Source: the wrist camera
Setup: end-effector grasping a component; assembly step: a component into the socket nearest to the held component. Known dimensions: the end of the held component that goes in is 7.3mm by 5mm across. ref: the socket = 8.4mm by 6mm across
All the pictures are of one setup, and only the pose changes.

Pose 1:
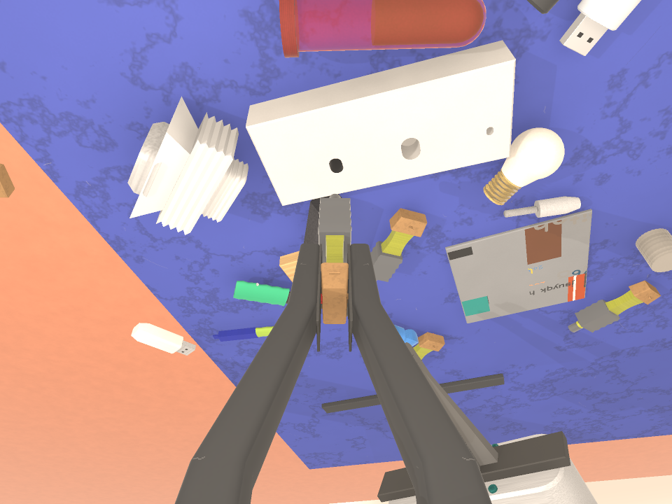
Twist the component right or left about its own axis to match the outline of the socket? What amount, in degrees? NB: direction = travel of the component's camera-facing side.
15 degrees left
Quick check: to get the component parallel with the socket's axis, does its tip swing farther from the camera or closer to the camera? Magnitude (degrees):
9 degrees closer
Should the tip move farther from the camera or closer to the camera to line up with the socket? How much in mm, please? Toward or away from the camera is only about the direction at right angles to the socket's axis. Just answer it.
2 mm closer
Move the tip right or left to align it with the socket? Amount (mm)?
1 mm right
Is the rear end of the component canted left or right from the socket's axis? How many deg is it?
1 degree left
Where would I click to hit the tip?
(335, 200)
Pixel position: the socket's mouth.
(336, 165)
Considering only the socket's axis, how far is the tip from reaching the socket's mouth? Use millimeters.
22 mm

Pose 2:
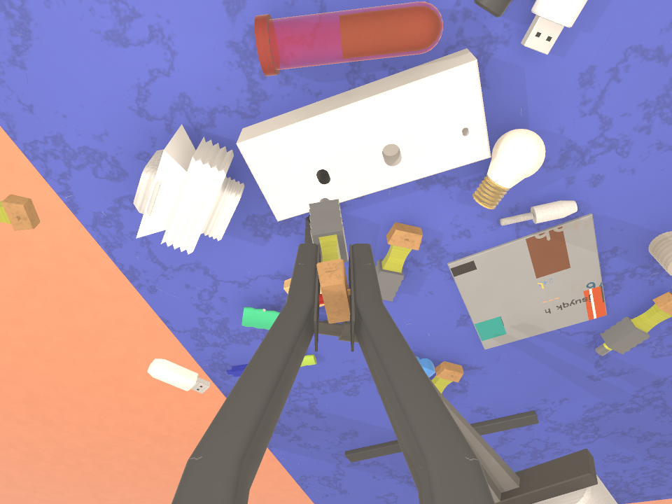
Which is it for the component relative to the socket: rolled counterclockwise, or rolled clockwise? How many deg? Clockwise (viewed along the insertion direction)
11 degrees clockwise
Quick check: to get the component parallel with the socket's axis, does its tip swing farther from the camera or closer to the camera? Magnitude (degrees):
3 degrees closer
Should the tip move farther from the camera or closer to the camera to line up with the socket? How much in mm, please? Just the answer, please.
3 mm farther
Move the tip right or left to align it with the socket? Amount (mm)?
1 mm left
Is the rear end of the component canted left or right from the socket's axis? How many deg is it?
4 degrees right
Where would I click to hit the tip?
(325, 205)
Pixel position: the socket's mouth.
(323, 176)
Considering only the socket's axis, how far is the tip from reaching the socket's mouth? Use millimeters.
29 mm

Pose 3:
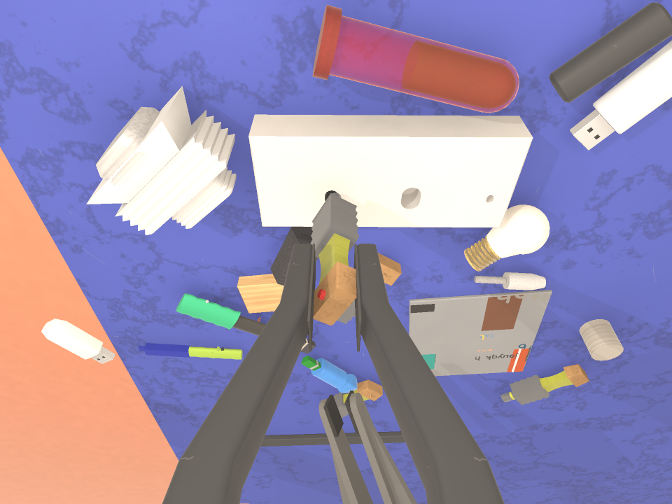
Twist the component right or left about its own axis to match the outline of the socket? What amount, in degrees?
30 degrees left
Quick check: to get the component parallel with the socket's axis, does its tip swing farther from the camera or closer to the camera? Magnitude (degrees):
5 degrees closer
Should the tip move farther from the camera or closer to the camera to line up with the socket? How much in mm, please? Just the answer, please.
2 mm farther
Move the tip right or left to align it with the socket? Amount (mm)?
1 mm left
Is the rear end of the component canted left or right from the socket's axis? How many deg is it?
0 degrees
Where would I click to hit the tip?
(334, 199)
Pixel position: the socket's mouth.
(331, 198)
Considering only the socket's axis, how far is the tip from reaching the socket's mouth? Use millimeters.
3 mm

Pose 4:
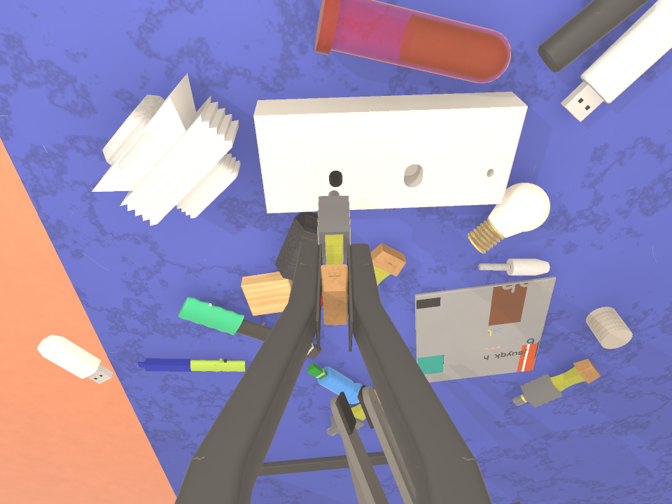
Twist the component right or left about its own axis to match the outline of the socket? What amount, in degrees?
0 degrees
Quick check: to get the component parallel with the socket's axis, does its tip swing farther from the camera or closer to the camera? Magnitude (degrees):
2 degrees farther
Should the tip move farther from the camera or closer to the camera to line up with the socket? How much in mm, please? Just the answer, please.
3 mm closer
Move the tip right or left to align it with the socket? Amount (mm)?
2 mm right
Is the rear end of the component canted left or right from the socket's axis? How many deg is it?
2 degrees left
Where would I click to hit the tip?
(334, 197)
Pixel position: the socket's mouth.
(335, 178)
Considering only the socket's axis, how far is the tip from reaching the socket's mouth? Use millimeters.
10 mm

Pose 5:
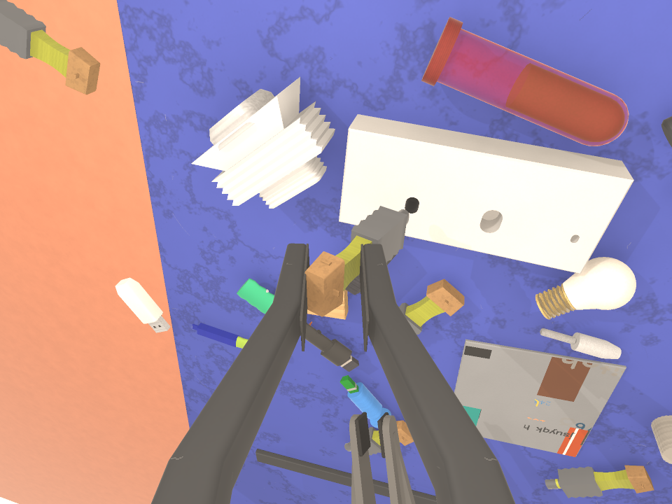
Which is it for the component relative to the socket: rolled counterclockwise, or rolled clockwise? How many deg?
4 degrees counterclockwise
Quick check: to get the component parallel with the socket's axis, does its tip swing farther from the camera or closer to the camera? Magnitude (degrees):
1 degree closer
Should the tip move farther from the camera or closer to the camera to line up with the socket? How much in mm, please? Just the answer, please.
1 mm farther
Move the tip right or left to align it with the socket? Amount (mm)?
2 mm right
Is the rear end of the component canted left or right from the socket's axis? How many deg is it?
20 degrees left
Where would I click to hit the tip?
(403, 216)
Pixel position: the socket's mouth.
(411, 205)
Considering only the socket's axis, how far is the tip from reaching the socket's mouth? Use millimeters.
12 mm

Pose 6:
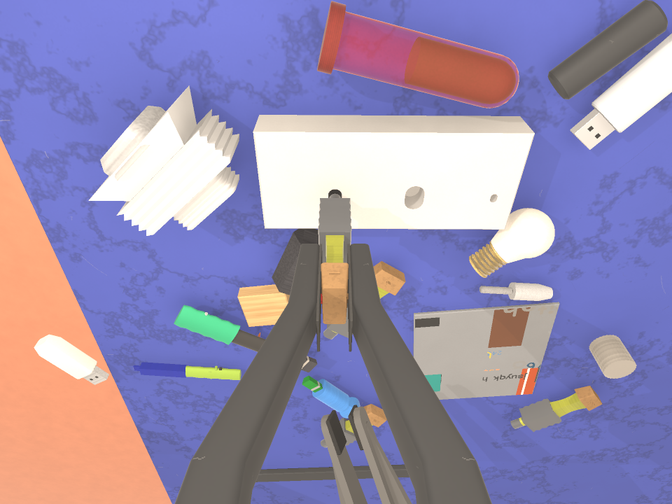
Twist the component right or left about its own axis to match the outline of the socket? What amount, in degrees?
0 degrees
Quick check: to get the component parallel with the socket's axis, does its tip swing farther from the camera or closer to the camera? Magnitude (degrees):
0 degrees
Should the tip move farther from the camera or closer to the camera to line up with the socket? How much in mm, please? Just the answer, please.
0 mm
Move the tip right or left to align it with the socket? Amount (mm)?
0 mm
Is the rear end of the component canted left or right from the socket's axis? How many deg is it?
0 degrees
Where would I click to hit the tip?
(335, 200)
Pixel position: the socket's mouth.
(335, 197)
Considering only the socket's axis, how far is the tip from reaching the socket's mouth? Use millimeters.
3 mm
